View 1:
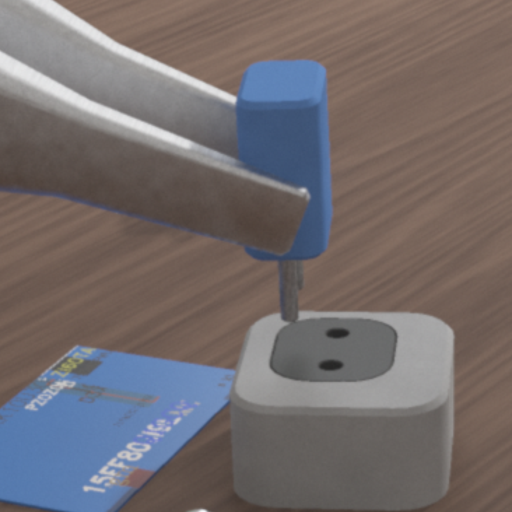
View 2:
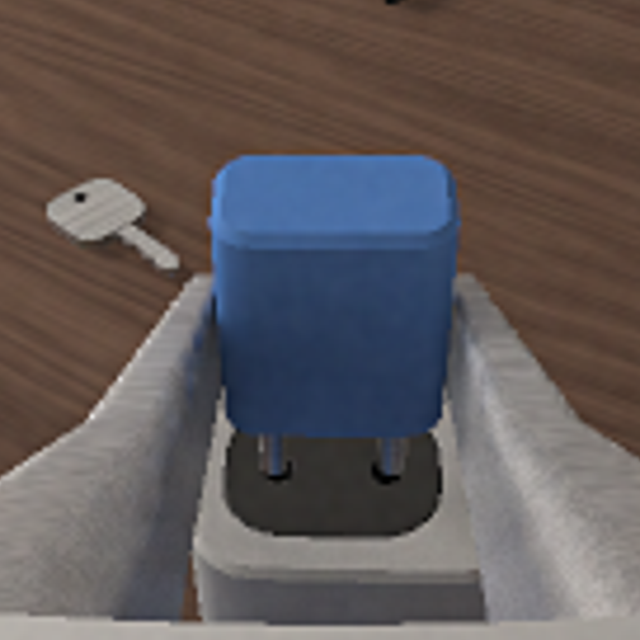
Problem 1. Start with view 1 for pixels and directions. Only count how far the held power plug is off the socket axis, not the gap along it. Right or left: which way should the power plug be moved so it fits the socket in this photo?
right
